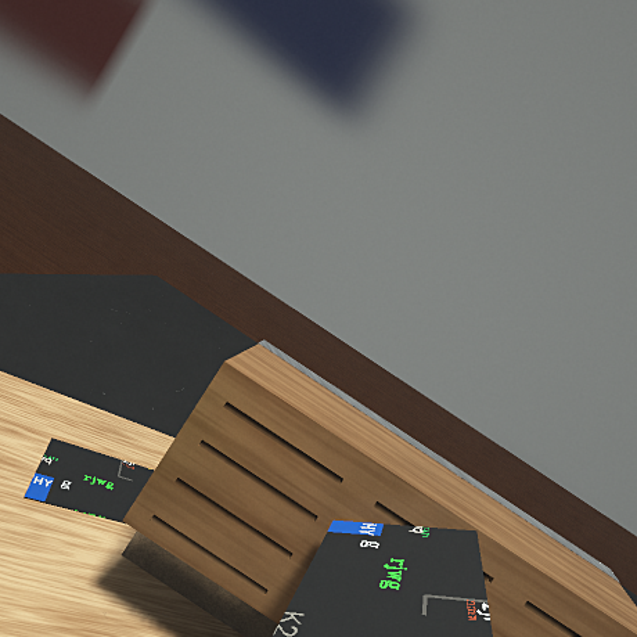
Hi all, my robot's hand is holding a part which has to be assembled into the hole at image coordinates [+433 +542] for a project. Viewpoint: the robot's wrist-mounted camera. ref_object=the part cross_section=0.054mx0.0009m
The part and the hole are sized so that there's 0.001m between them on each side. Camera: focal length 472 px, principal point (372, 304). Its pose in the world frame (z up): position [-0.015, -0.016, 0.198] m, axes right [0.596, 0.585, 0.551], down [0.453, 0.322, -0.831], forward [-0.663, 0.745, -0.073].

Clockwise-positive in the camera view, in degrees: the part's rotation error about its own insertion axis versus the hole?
-33.5°

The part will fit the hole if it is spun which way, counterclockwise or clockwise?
clockwise

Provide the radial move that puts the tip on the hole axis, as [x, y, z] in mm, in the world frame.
[12.6, 11.3, -3.3]

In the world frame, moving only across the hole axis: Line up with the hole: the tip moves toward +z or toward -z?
-z

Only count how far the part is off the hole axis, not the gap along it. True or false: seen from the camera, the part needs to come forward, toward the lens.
False

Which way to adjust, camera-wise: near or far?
Far.

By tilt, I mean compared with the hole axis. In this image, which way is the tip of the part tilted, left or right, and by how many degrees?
Right, 5.7 degrees

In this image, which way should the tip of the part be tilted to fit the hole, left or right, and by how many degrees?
Left, 5.7 degrees

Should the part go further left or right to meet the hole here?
right

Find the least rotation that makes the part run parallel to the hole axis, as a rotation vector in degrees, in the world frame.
[0, 0, 8]

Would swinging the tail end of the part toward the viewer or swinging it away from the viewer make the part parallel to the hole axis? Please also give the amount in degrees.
away, 4.9 deg

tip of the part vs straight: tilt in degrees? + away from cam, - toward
+4.9°

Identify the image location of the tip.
(403, 526)

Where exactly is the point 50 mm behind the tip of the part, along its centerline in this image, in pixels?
(388, 609)

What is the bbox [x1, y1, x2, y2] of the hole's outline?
[373, 500, 494, 584]

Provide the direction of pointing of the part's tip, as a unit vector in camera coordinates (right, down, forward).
[0.15, 0.01, 0.99]

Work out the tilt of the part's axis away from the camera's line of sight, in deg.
24.8 deg

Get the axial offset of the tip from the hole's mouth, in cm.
1.05 cm

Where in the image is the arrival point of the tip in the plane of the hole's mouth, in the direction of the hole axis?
(402, 512)

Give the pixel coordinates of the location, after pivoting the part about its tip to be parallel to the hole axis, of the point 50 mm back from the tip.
(408, 624)

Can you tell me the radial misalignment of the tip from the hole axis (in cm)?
1.72 cm

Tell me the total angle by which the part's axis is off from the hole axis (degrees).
7.6 deg
